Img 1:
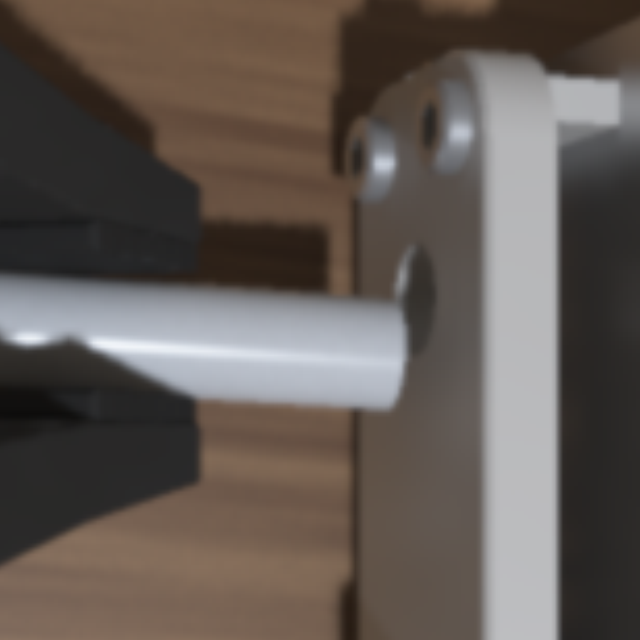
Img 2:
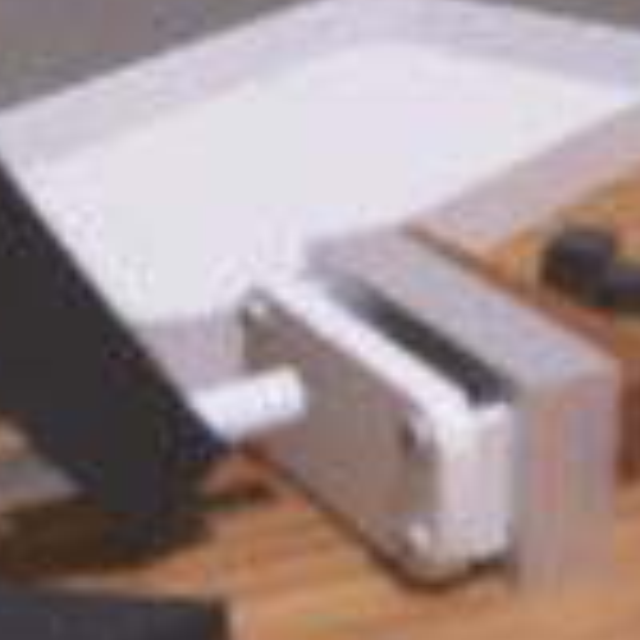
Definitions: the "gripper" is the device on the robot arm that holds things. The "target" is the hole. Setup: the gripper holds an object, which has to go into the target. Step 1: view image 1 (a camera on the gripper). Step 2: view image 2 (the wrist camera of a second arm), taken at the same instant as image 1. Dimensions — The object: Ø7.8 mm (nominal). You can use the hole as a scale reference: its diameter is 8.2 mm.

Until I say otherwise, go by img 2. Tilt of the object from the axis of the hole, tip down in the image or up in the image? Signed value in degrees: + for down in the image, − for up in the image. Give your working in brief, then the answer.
Tip at (292, 398)
30 mm back along its center line: (91, 455)
If it were straight, that would be at (94, 444)
The difference has a component of 10.2 px down in the image
At about 7.52 px/mm, that's 10.2 / 7.52 = 1.4 mm
Its back end leans asin(1.4 / 30) = 3° that way, so its tip points up in the image
=> -3
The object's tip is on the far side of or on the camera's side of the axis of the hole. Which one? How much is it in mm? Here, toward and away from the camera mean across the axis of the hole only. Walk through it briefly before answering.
Img 2: tip at (292, 398), hole at (295, 396)
Img 1: tip at (390, 354), hole at (415, 299)
Let g be the gap along the axis, d the offset away from img 2's camera, and s the offset downward in img 2
s ≈ 0.2 mm
In img 2 it looks 0.4 mm out along the axis: 0.9 g + 0.43 d = 0.4
In img 1 it looks 3.9 mm across the axis (down is positive): -0.84 d + 0.54 s = 3.9
Solving: g = 2.6 mm, d = -4.5 mm
=> 4.5 mm to the camera's side
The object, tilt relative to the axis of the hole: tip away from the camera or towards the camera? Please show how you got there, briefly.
If it were straight, the object would be seen about 65° from end-on
It's seen about 69° from end-on
Its back end leans 69 - 65 = 4° away from the camera, so its tip points towards the camera
=> Towards
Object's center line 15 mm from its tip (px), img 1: (178, 340)
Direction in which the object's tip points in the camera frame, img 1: [0.96, 0.05, 0.28]
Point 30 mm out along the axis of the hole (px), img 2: (100, 440)
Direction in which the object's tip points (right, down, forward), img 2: [0.86, -0.22, 0.46]
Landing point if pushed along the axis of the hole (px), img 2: (309, 394)
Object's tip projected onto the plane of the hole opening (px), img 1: (424, 354)
